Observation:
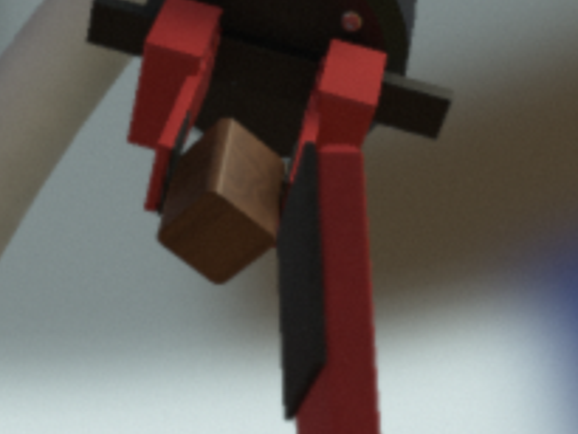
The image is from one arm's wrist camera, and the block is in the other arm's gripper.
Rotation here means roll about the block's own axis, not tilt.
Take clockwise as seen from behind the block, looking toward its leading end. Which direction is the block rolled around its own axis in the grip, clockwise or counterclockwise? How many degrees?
30 degrees counterclockwise
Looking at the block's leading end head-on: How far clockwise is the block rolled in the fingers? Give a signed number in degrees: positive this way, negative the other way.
30
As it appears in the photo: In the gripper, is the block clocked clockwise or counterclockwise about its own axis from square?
clockwise
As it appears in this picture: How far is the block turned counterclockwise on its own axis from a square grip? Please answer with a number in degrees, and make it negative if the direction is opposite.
-30
